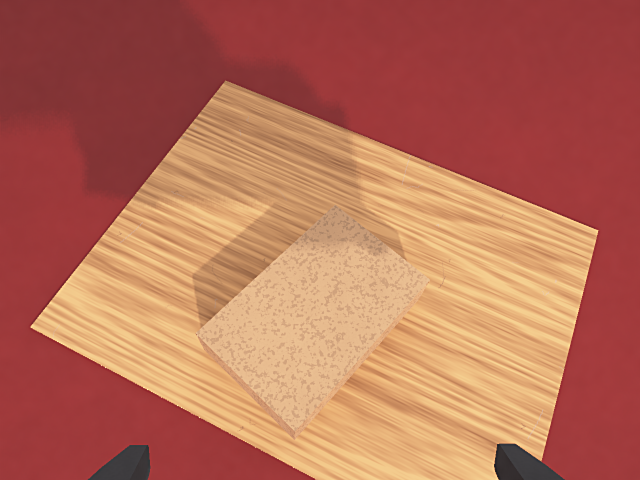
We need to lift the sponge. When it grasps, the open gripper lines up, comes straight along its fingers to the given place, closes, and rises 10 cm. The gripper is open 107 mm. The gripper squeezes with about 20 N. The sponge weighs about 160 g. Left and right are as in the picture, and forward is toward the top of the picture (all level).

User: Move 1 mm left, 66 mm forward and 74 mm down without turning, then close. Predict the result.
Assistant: A finger hits the sponge on the way in.

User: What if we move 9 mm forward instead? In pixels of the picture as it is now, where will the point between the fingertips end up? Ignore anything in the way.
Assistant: [325, 426]

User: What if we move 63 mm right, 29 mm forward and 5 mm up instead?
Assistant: [515, 362]

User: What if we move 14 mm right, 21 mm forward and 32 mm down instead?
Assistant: [356, 405]

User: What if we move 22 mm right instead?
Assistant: [395, 456]

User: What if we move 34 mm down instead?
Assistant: [320, 465]
